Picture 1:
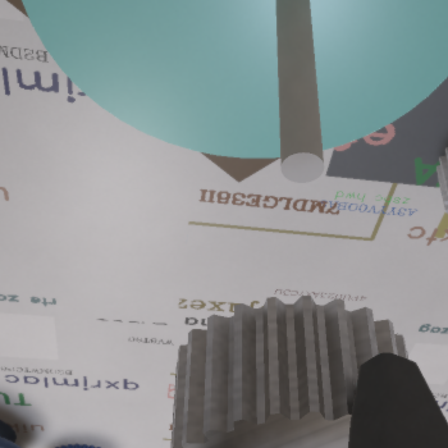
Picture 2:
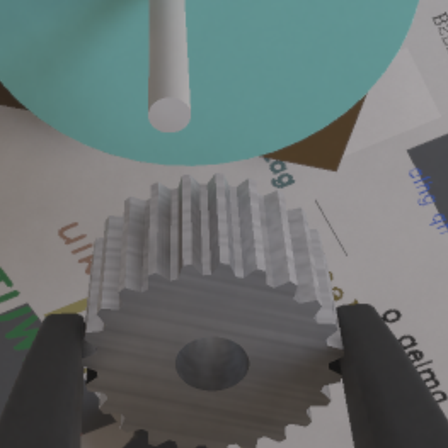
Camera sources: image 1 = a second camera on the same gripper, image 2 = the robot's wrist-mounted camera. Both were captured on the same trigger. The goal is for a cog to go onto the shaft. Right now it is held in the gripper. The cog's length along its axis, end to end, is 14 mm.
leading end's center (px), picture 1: [292, 362]
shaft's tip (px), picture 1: [302, 168]
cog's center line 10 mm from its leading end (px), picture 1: [295, 436]
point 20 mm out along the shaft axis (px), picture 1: [308, 273]
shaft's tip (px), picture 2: [169, 115]
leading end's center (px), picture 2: [208, 267]
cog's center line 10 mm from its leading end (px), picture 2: [210, 332]
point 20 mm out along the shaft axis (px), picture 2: [171, 204]
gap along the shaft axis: 31 mm
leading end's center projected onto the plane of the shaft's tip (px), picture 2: [198, 114]
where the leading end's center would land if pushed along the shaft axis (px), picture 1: [285, 184]
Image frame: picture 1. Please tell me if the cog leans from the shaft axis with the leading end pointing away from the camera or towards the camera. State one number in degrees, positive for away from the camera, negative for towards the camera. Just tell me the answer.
+0.9
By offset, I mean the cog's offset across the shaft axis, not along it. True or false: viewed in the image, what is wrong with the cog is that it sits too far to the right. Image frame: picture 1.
False
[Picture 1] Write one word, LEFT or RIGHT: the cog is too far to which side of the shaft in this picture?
LEFT
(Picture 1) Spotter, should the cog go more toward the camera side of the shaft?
Yes
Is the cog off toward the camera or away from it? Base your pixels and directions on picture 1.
away
